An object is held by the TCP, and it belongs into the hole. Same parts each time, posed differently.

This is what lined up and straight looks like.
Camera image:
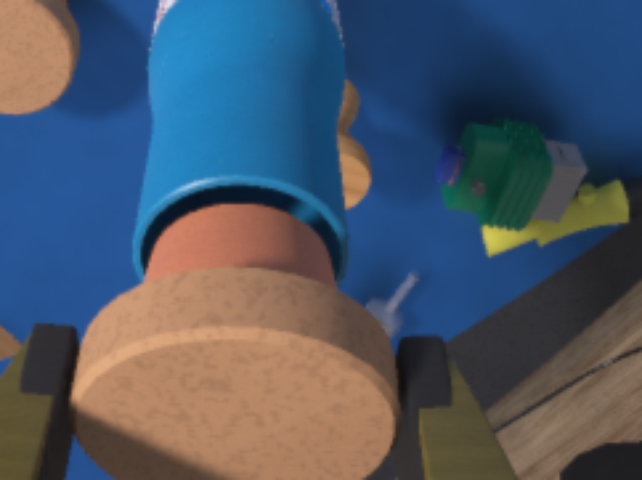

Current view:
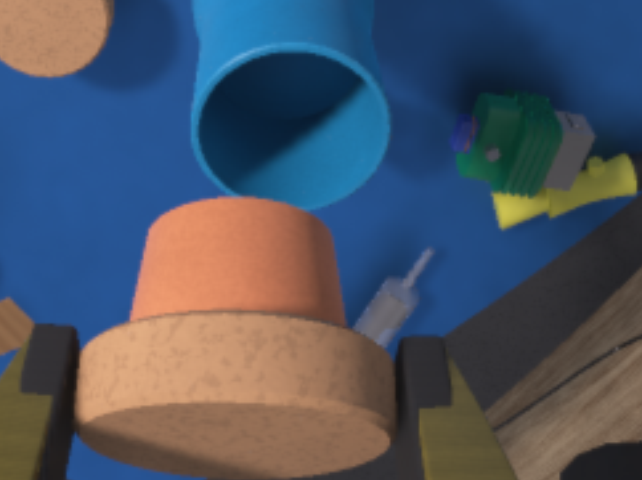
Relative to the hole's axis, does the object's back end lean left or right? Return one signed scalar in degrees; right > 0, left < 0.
-1
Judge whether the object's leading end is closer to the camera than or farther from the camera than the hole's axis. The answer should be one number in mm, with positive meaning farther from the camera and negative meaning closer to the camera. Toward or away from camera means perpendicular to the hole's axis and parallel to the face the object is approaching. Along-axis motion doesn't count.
+4.6
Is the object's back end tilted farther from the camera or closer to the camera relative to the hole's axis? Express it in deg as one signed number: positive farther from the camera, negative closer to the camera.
+22
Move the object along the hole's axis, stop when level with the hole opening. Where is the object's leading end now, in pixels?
(243, 157)
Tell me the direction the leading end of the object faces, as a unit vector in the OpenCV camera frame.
[0.04, -0.77, 0.63]

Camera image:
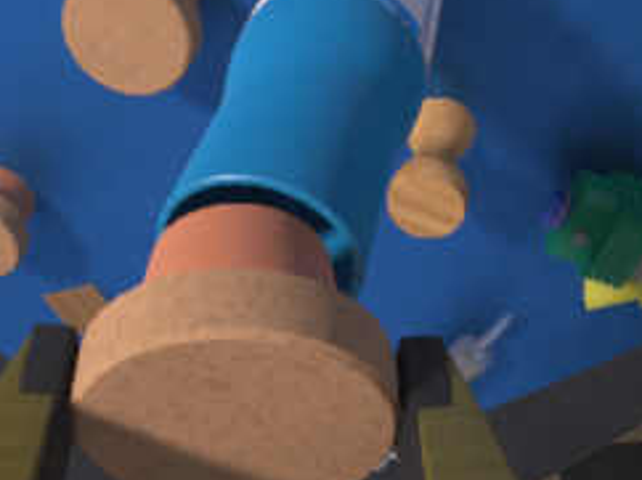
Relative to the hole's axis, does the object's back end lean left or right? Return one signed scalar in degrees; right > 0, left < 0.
+14
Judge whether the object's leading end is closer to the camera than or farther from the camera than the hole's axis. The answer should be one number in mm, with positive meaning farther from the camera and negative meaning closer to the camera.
-1.0
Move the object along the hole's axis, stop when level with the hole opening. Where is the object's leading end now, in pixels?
(247, 253)
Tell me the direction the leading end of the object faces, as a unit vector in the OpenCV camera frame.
[0.05, -0.54, 0.84]

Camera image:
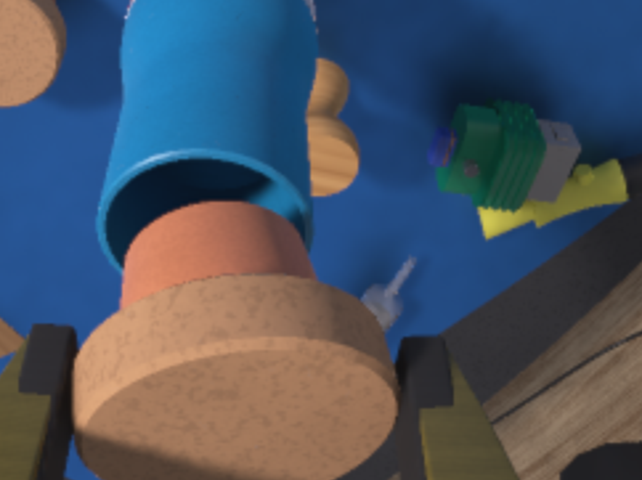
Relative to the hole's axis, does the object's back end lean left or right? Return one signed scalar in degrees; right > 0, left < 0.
+9
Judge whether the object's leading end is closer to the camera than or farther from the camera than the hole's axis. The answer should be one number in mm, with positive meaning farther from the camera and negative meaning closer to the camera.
+1.5
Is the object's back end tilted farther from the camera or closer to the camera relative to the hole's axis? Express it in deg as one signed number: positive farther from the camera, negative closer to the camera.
+3
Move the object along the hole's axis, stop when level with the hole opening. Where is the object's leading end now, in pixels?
(216, 244)
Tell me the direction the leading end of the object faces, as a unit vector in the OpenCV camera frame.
[-0.10, -0.58, 0.81]

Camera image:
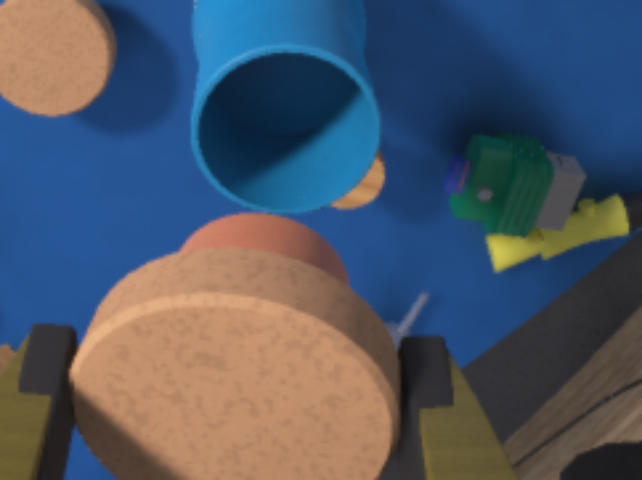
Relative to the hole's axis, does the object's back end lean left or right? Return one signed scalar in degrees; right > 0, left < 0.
-7
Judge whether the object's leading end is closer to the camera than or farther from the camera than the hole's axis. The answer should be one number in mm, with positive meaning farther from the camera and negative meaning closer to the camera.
+12.2
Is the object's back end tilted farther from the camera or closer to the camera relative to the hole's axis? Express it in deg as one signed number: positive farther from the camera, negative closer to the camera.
-1
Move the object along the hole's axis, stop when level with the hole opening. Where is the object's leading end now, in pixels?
(260, 195)
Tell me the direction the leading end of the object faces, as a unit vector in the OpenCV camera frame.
[0.18, -0.38, 0.91]

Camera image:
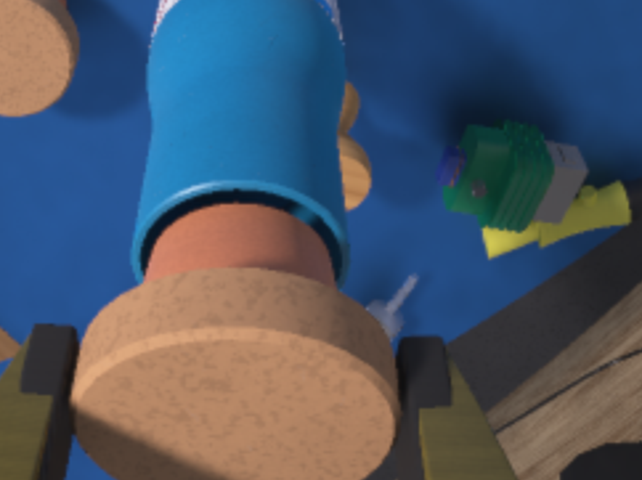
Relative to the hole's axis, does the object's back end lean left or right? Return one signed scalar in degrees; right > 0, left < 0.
0
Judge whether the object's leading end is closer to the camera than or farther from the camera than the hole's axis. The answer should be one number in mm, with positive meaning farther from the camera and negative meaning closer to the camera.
+0.1
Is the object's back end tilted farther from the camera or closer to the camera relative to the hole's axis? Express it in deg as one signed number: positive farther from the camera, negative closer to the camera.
0
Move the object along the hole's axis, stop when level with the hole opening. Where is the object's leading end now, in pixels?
(240, 266)
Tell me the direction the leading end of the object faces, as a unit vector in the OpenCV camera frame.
[0.05, -0.54, 0.84]

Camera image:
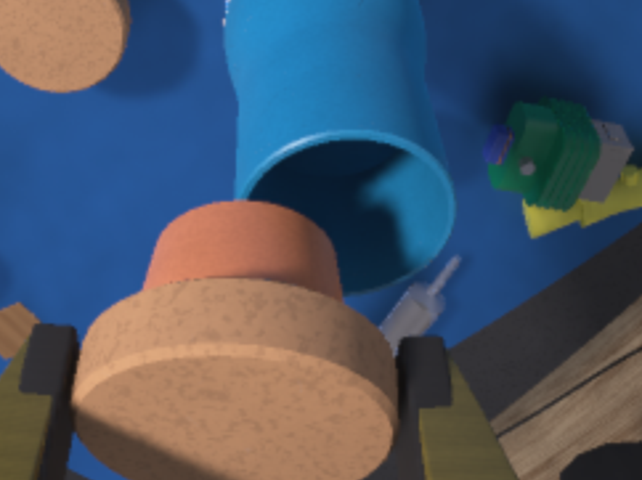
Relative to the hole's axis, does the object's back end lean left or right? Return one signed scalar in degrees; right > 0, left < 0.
-2
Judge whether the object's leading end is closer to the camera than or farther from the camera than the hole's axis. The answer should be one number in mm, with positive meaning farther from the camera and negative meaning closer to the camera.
+5.2
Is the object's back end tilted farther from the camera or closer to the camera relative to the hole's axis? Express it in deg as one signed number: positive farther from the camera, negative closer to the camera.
+5
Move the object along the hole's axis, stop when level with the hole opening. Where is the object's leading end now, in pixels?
(245, 251)
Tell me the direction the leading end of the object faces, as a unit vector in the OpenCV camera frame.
[0.08, -0.60, 0.79]

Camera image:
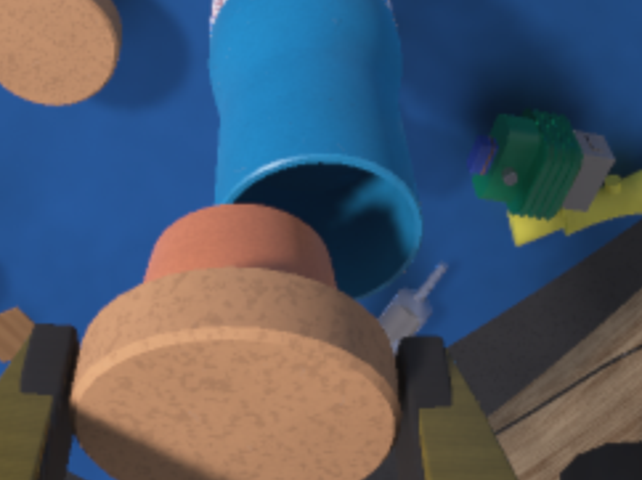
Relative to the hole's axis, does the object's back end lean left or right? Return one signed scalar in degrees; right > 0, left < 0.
0
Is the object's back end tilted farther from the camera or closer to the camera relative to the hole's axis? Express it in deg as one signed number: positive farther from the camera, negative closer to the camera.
0
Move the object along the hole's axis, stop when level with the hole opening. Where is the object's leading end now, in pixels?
(241, 239)
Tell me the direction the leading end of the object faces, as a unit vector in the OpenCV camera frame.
[0.05, -0.54, 0.84]
